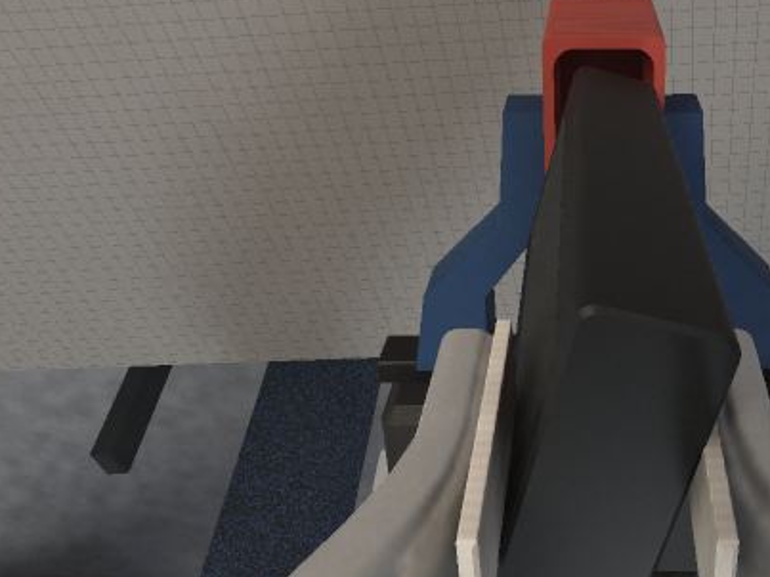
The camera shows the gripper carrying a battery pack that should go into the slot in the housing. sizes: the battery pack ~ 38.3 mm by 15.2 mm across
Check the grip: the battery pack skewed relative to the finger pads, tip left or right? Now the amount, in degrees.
Left, 1 deg
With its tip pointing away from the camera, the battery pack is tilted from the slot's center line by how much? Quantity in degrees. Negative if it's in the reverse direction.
2
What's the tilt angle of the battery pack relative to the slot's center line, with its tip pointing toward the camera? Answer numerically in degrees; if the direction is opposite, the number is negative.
-2
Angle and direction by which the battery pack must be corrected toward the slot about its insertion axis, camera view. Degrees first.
16° counterclockwise
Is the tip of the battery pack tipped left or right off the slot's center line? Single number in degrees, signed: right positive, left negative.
-1
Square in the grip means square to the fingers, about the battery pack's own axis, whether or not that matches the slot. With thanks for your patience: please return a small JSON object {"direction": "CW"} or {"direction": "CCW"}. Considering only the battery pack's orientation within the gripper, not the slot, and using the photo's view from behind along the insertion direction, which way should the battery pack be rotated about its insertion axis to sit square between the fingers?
{"direction": "CCW"}
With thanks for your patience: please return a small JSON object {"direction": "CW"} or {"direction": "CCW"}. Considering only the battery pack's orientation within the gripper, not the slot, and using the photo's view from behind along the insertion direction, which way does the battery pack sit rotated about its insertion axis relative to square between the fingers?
{"direction": "CW"}
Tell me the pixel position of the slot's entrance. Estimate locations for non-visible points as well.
(603, 156)
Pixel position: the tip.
(589, 173)
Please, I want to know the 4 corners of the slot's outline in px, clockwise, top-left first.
(552, 48), (655, 48), (649, 253), (557, 253)
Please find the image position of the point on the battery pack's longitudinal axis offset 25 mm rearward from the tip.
(591, 227)
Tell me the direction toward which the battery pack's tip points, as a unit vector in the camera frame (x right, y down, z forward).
[-0.02, -0.40, 0.92]
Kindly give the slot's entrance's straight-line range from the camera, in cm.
16.7 cm
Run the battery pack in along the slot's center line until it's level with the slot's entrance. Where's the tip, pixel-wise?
(589, 159)
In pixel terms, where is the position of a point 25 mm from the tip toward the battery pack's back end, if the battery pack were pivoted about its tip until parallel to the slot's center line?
(589, 232)
